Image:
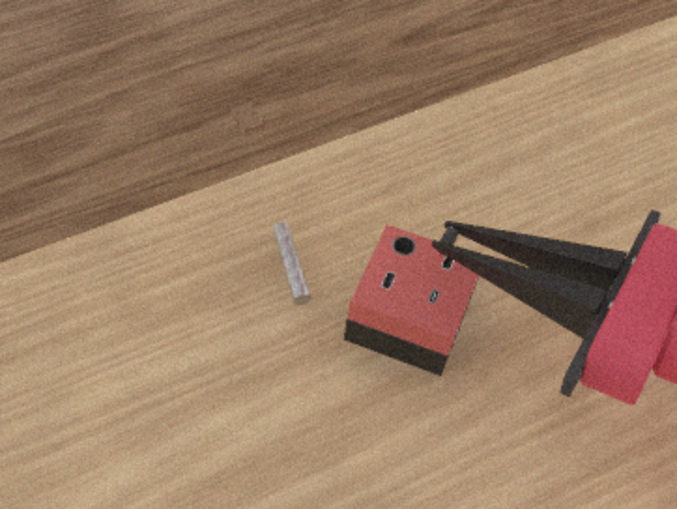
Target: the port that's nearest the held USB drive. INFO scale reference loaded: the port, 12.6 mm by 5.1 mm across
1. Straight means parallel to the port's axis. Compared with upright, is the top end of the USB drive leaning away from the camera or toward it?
toward
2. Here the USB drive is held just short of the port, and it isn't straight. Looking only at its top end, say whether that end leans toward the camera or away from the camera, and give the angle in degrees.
Toward the camera, 22°
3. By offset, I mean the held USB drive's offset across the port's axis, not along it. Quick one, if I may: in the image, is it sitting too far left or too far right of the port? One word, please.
left
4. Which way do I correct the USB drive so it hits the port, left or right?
right
